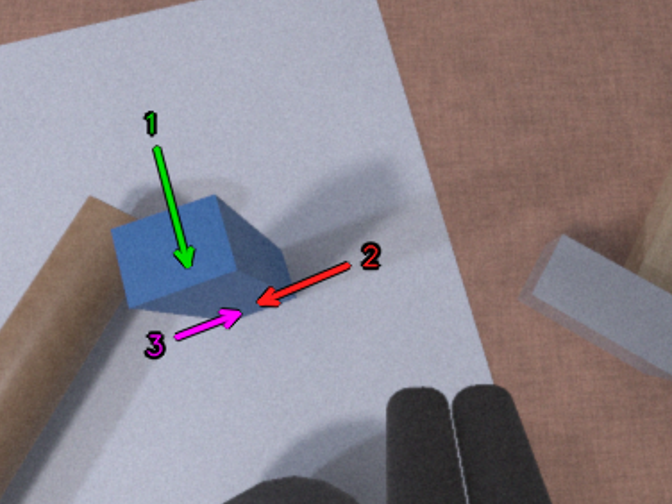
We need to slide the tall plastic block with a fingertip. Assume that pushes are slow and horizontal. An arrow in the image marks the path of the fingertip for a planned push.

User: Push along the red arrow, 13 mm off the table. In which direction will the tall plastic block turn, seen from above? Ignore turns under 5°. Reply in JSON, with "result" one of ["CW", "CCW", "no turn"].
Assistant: {"result": "CW"}

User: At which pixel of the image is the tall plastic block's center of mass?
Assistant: (225, 271)
